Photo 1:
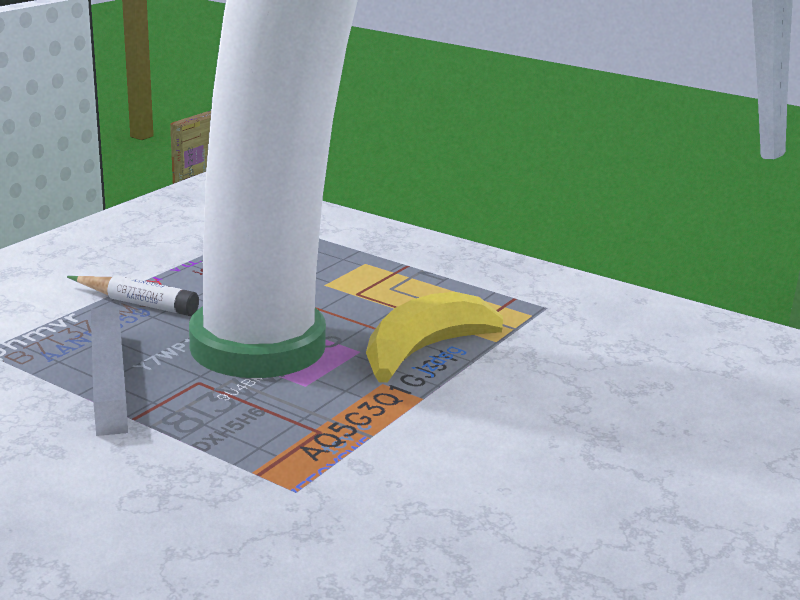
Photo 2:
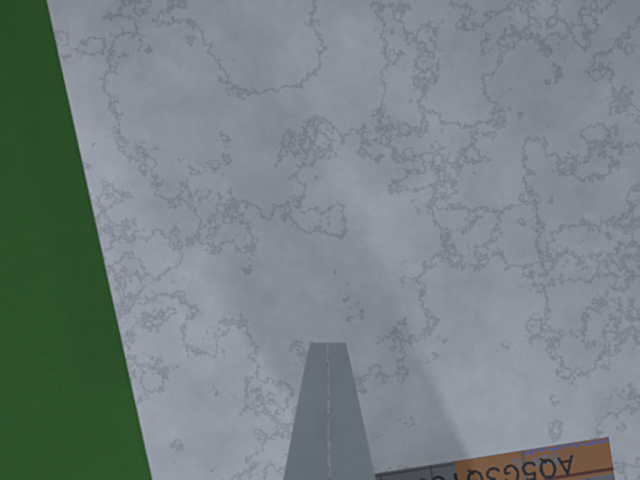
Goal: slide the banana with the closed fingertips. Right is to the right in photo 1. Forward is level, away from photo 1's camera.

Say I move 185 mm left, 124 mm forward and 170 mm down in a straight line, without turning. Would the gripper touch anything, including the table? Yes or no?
Yes
